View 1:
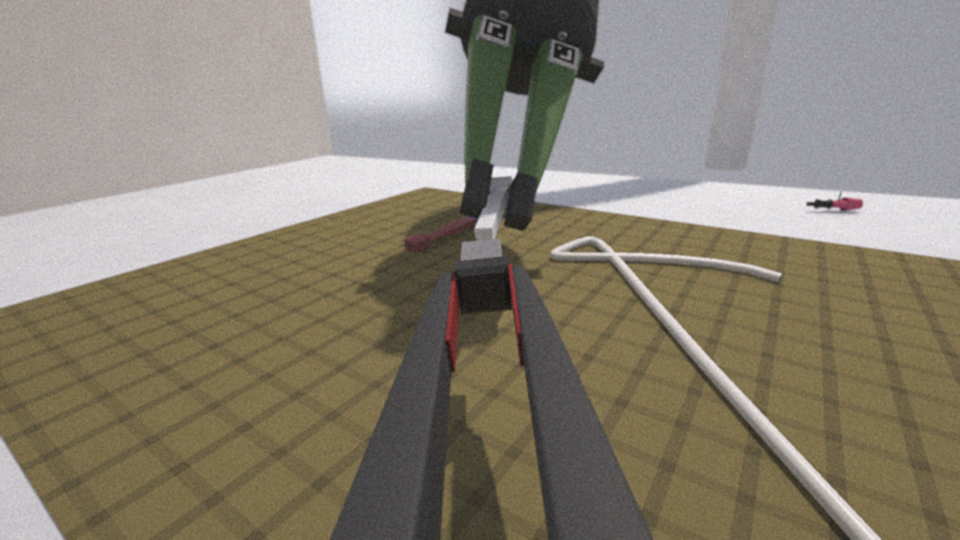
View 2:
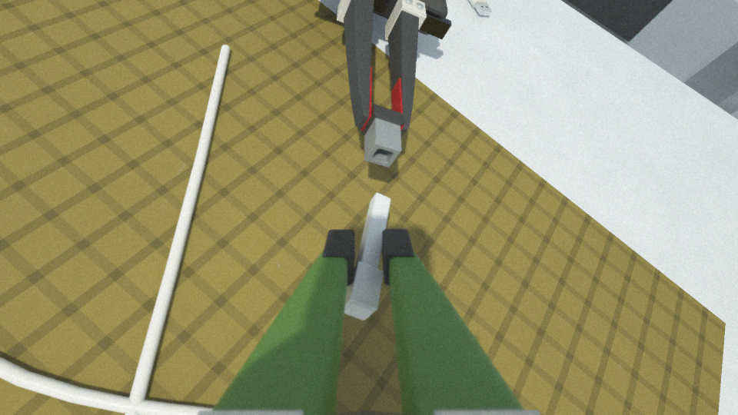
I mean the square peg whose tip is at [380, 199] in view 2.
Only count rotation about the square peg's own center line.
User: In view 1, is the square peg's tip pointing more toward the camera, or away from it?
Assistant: toward
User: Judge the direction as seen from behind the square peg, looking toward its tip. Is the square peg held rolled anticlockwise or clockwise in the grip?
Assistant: clockwise
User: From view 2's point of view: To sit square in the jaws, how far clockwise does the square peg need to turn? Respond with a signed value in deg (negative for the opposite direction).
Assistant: -25.1
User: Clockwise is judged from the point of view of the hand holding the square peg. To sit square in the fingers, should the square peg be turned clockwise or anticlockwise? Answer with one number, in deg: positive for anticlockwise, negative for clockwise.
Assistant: 25.1
